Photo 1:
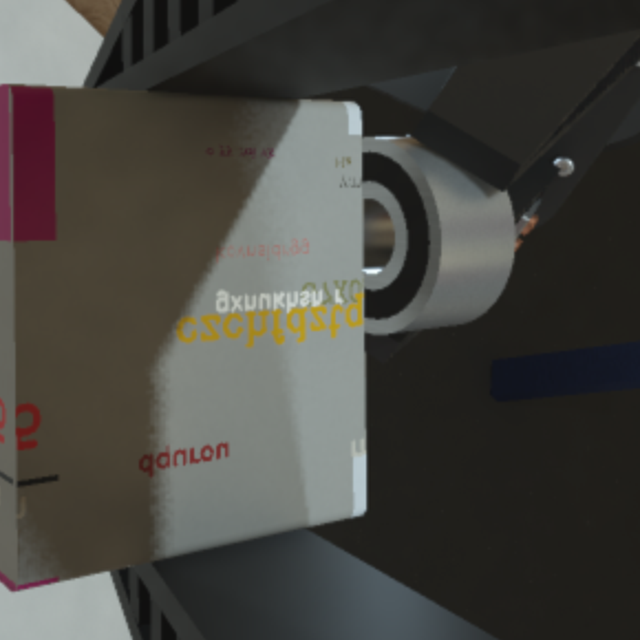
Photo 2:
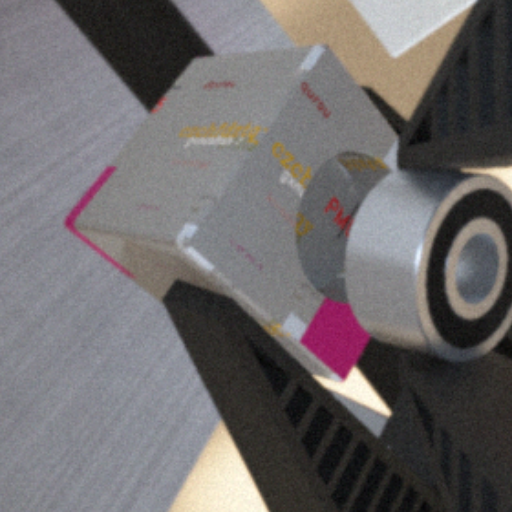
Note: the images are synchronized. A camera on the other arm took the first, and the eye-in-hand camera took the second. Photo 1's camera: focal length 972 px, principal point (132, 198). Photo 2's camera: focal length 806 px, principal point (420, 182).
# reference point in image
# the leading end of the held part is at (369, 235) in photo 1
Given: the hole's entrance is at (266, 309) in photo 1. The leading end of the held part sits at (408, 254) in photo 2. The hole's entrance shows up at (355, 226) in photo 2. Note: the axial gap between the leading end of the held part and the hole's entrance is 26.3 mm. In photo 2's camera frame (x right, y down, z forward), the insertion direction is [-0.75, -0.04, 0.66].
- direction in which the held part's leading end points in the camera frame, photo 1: [-0.89, 0.04, -0.45]
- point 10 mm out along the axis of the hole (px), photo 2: (389, 230)
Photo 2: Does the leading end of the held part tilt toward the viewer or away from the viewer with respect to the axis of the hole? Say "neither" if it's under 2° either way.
neither
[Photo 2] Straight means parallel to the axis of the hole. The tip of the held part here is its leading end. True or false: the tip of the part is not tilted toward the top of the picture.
False
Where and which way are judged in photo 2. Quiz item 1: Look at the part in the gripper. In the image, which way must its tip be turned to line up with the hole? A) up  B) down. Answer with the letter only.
B
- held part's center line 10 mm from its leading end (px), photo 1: (416, 232)
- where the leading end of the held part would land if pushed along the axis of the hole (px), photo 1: (233, 240)
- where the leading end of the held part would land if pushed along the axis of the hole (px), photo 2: (311, 241)
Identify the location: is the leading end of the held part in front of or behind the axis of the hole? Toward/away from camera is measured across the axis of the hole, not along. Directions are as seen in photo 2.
in front
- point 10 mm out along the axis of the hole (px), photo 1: (322, 305)
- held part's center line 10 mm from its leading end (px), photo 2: (453, 263)
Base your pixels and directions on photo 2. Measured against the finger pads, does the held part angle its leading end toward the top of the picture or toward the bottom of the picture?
up
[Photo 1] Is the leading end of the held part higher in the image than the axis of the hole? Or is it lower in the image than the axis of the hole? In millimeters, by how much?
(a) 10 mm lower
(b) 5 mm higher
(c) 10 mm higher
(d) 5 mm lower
c
